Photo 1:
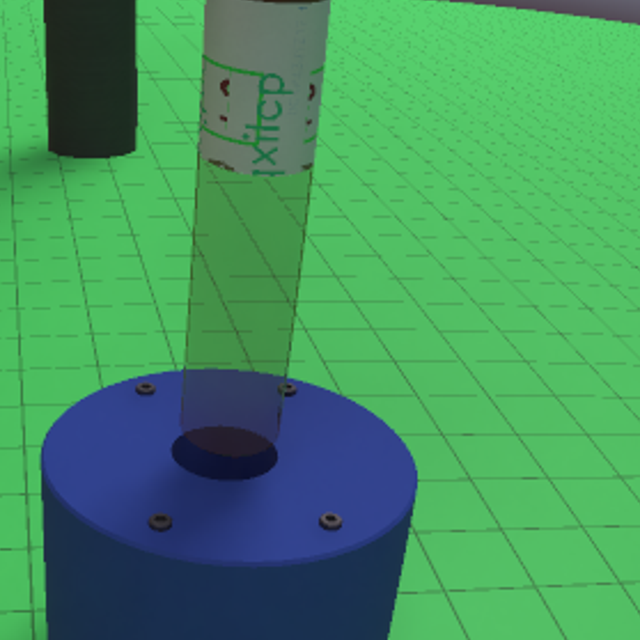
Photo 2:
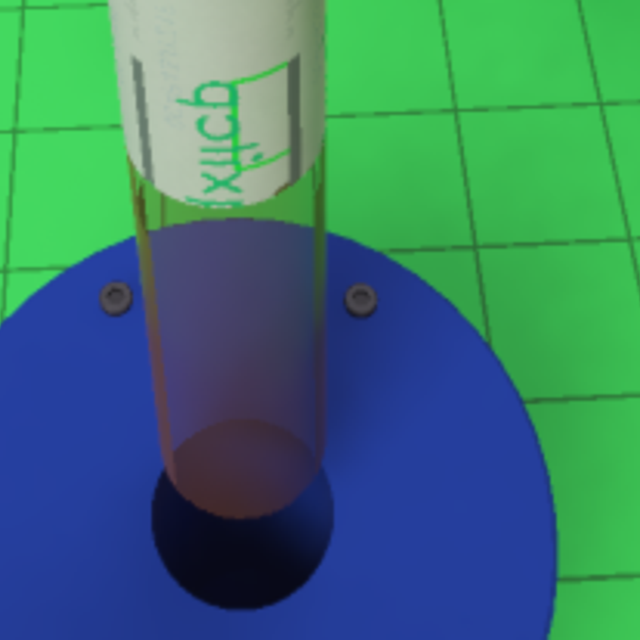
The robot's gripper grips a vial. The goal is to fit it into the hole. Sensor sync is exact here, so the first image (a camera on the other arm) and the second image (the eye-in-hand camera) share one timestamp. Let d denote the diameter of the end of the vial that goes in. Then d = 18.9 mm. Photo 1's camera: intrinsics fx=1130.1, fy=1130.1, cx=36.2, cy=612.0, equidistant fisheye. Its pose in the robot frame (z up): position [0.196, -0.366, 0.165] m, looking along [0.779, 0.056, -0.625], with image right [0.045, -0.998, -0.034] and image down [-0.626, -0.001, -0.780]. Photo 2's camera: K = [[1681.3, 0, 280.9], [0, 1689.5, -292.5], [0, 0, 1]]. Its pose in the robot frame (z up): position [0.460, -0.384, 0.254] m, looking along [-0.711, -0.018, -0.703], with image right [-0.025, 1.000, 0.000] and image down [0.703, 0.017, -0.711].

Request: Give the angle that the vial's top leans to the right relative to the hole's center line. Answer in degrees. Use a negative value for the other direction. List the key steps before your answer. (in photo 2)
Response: Bottom at [243, 440]
50 mm back along its center line: [227, 163]
If it were straight, that would be at [234, 221]
The difference has a component of 5.0 px to the left
At about 10.6 px/mm, that's 5.0 / 10.6 = 0.5 mm
Its top leans asin(0.5 / 50) = 1° that way, so its bottom points to the right
=> -1

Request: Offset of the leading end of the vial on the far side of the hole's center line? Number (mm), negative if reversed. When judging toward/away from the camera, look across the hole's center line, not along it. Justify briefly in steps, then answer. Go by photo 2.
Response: Photo 2: bottom at [243, 440], hole at [242, 511]
Photo 1: bottom at [229, 429], hole at [224, 452]
Let g be the gap along the axis, d the offset away from photo 2's camera, and s the offset to the right in photo 2
s ≈ 0.4 mm
In photo 2 it looks 7.2 mm out along the axis: 0.34 g + 0.94 d = 7.2
In photo 1 it looks 4.4 mm out along the axis: 0.86 g - 0.49 d - 0.11 s = 4.4
Solving: g = 7.9 mm, d = 4.8 mm
=> +4.8

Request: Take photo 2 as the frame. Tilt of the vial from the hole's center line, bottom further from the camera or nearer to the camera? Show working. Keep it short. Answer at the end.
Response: Bottom at [243, 440]
50 mm back along its center line: [227, 163]
If it were straight, that would be at [234, 221]
The difference has a component of 59.7 px further from the camera
At about 9.64 px/mm, that's 59.7 / 9.64 = 6.2 mm
Its top leans asin(6.2 / 50) = 7° that way, so its bottom points nearer to the camera
=> Nearer
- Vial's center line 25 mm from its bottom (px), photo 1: [241, 316]
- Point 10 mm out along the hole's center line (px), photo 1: [227, 407]
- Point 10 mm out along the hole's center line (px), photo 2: [241, 477]
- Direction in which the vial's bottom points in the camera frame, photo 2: [0.02, 0.79, 0.61]
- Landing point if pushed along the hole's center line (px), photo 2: [244, 467]
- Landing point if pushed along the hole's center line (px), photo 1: [226, 465]
